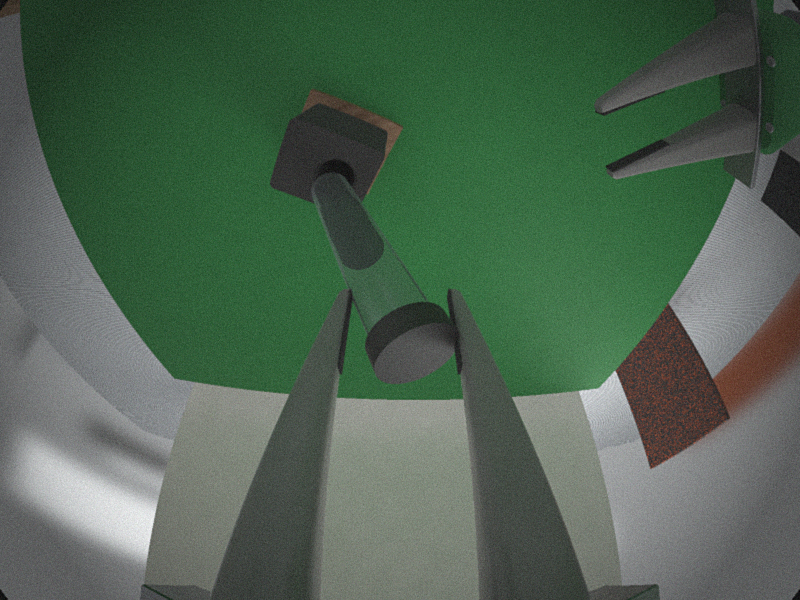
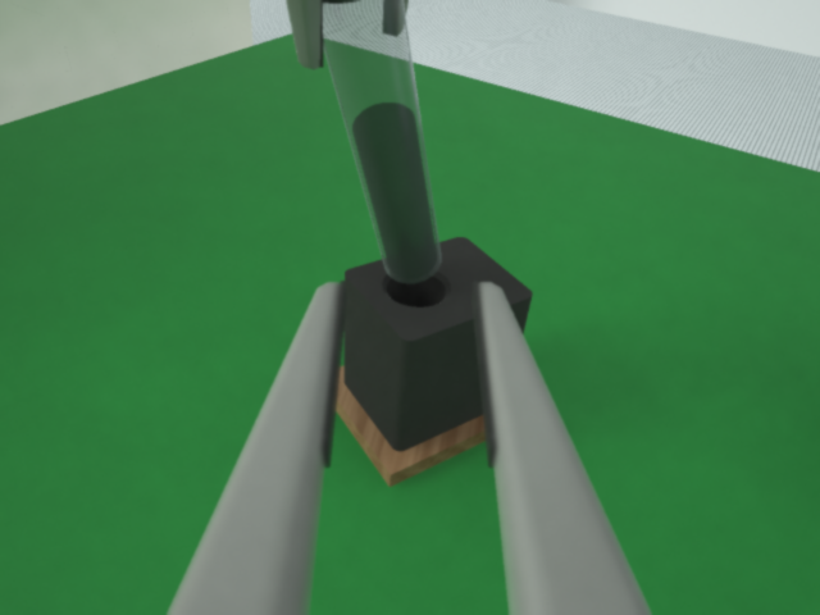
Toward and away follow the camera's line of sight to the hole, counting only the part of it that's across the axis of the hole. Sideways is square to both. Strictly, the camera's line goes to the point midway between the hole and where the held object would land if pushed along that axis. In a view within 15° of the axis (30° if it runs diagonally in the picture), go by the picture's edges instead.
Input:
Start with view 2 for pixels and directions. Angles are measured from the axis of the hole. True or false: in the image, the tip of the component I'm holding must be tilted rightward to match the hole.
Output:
False
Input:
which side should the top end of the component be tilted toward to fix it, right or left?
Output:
right
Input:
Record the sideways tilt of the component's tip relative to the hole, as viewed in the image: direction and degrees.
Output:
Right, 10°
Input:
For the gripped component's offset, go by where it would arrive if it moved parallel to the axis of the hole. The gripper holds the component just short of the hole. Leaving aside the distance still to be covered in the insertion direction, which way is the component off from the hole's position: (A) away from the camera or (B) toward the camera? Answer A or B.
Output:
A
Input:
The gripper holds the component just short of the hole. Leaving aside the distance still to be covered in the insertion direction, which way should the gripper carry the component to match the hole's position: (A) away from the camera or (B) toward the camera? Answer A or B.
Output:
B
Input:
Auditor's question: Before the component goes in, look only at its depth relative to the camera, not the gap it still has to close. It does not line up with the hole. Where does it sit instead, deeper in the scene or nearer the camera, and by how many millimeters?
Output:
Deeper in the scene, 3.2 mm
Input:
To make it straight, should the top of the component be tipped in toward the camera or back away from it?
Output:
It should be tipped 20 degrees back away from the camera.
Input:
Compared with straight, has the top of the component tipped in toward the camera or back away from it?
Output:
It has tipped 20 degrees in toward the camera.
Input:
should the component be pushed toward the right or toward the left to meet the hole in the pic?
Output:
toward the right
